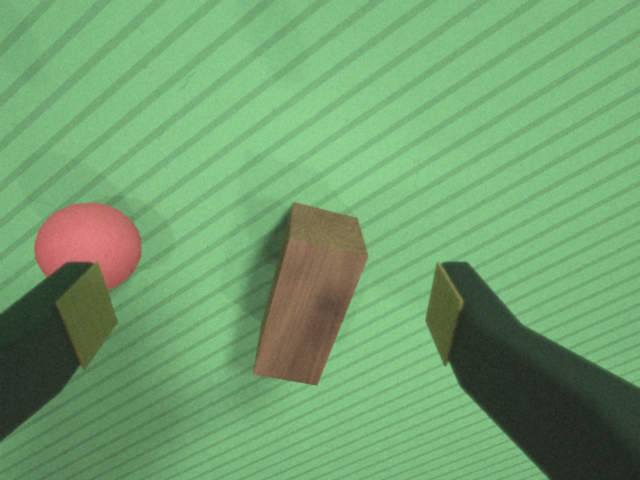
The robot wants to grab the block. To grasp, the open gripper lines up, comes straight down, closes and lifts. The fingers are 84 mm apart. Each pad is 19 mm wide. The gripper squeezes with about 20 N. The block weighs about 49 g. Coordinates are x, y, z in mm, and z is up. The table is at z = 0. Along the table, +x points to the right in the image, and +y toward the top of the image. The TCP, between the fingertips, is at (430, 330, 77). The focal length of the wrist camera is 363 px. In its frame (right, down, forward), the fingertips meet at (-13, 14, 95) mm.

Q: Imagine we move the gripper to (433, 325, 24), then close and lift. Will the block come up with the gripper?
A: Yes.
